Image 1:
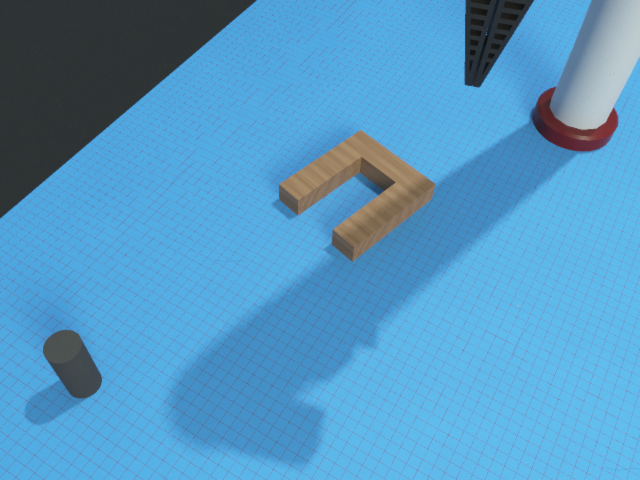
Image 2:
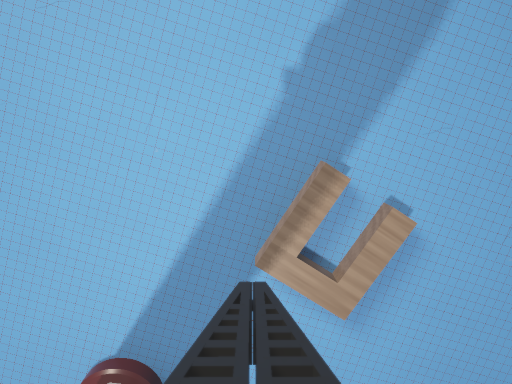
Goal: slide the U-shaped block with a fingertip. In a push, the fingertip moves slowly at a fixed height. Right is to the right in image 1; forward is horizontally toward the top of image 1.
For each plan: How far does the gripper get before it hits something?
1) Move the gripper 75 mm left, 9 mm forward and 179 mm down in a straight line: About 186 mm
